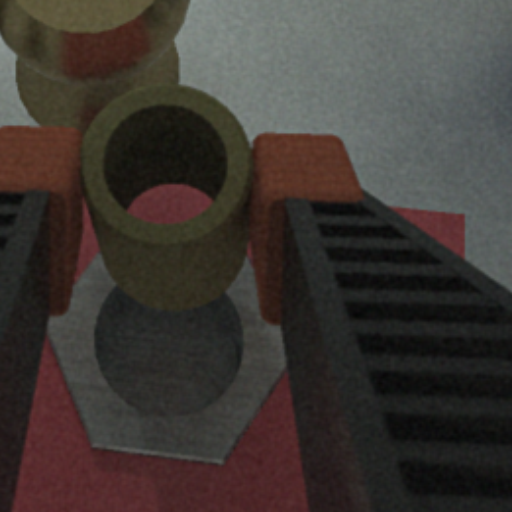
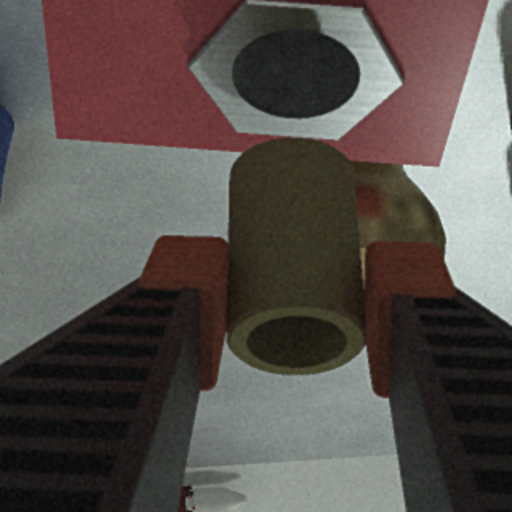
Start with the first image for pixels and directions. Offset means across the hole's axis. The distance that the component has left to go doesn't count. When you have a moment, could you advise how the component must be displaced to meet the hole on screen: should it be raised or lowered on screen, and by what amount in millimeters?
Lowered, 10.5 mm
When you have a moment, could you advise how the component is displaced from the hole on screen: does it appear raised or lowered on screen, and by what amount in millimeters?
Raised, 10.5 mm
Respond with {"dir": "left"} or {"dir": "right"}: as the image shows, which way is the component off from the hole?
{"dir": "right"}
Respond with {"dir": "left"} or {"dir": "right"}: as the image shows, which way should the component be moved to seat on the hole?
{"dir": "left"}
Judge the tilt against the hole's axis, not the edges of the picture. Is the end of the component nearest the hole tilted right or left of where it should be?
right
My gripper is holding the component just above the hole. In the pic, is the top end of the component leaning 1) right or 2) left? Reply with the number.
2
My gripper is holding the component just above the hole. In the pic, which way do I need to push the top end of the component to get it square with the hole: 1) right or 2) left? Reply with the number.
1
